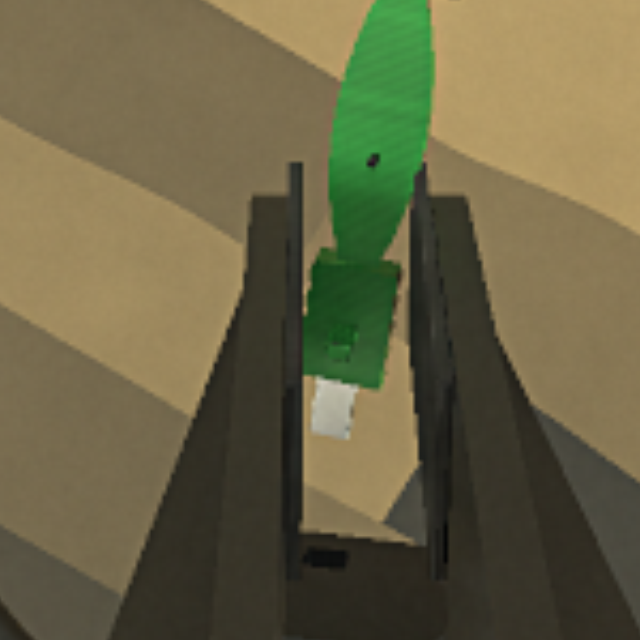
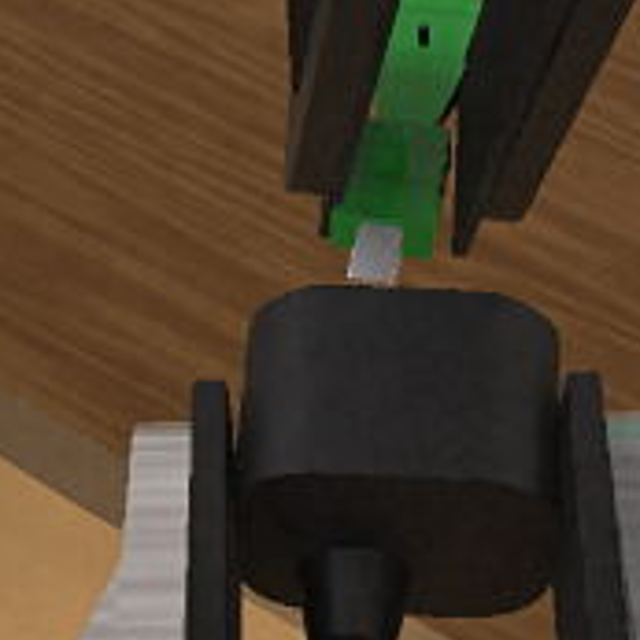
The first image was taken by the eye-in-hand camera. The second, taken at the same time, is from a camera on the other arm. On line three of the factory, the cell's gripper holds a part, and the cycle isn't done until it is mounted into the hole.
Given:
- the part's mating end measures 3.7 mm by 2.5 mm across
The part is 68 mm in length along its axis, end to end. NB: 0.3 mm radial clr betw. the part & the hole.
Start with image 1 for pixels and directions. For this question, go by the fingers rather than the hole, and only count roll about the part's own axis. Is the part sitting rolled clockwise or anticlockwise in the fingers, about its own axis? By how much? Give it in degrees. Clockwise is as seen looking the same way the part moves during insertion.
Unclear from this view: somewhere between 23° clockwise and 8° anticlockwise. I'd look again from closer, or from another side.
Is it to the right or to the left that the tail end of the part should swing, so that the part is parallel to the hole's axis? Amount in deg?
Left, 7°
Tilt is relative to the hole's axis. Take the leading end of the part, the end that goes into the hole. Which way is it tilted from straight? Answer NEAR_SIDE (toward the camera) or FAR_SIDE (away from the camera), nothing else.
NEAR_SIDE
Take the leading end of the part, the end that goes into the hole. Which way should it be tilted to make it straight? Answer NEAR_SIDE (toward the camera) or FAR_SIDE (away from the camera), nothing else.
FAR_SIDE
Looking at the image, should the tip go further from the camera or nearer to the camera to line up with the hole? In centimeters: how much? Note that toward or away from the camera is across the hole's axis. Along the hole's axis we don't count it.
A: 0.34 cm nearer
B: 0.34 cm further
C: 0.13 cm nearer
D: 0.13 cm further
A
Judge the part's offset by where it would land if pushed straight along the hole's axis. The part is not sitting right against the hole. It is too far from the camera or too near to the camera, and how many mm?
Too far from the camera, by 3.4 mm.
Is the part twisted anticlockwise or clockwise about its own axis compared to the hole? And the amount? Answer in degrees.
Hard to tell from this view: probably between 22° clockwise and 8° anticlockwise. A closer look or another angle would help.
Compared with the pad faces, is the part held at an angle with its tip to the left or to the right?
Left
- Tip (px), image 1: [330, 430]
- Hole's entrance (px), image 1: [325, 558]
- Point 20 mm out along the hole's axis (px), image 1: [330, 367]
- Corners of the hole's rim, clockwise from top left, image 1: [306, 546], [350, 551], [345, 570], [300, 565]
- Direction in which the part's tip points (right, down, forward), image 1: [-0.15, 0.96, 0.23]
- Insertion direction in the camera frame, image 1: [-0.02, 0.96, 0.29]
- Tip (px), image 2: [369, 290]
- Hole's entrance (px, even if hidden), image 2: [367, 387]
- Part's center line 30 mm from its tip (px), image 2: [427, 35]
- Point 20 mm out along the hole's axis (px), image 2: [380, 177]
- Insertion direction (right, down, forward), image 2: [-0.05, 0.88, -0.47]
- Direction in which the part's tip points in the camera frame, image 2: [-0.16, 0.83, -0.53]
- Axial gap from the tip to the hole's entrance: 1.16 cm
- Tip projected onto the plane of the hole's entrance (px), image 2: [361, 413]
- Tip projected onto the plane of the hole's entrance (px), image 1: [327, 537]
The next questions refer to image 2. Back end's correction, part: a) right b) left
b
